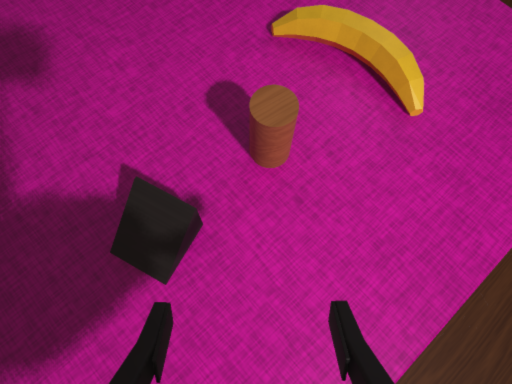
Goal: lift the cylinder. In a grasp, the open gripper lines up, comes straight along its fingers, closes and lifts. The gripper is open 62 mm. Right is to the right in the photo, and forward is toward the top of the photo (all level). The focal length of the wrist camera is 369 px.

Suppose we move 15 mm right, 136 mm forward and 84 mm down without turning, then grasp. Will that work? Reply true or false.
true

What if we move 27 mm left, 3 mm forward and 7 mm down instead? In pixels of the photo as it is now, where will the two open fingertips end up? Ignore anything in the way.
(110, 306) and (261, 305)

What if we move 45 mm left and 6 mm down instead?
(64, 313) and (216, 311)

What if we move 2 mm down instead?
(173, 312) and (328, 311)

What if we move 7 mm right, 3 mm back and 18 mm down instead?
(195, 320) and (336, 319)

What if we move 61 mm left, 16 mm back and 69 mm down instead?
(83, 348) and (196, 346)

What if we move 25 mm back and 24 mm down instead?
(178, 377) and (322, 375)

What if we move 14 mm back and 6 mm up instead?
(165, 353) and (335, 351)
